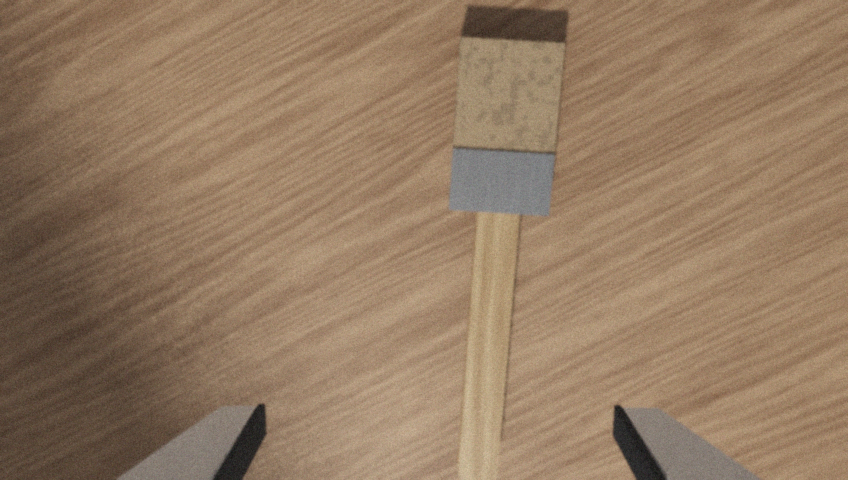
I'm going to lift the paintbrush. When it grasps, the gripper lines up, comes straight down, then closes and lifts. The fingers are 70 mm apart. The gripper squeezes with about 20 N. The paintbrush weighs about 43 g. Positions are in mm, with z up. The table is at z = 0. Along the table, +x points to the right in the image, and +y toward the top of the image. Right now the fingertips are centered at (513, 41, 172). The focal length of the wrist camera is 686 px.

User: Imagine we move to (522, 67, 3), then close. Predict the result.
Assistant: A finger hits the paintbrush on the way in.
